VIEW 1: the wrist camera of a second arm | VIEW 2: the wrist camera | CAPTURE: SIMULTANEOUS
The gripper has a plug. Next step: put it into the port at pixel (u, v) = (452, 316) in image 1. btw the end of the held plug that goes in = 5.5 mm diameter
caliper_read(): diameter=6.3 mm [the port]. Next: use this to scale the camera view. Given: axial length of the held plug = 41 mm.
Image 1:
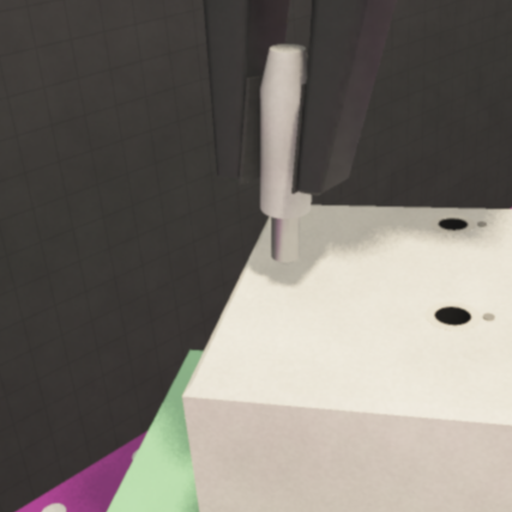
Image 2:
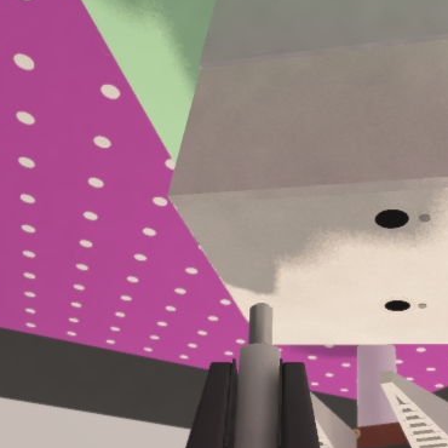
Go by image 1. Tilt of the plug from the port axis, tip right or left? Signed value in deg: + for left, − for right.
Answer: +4

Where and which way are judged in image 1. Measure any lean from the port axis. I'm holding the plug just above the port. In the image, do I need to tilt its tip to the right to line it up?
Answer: Yes

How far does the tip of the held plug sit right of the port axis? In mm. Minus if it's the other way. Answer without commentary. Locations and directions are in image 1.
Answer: -30

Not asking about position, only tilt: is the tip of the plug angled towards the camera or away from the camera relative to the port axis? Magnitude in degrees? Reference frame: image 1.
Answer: away, 1°

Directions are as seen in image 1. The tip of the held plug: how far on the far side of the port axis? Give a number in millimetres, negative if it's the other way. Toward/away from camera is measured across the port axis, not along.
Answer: +13

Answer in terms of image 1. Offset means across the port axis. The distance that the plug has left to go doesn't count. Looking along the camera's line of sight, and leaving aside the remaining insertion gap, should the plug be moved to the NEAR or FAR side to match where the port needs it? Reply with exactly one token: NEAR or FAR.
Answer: NEAR
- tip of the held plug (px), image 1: [285, 259]
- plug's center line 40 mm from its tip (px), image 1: [287, 51]
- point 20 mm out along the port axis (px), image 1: [457, 211]
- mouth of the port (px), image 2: [397, 305]
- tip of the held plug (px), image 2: [261, 306]
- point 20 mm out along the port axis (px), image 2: [401, 387]
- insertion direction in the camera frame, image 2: [0.07, -0.83, 0.56]
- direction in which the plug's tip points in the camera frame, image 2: [0.00, -0.83, 0.56]
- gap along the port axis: 4 mm
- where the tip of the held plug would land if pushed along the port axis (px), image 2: [263, 289]
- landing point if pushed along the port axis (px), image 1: [286, 278]

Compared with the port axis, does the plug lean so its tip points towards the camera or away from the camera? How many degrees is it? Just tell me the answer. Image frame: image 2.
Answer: 0°
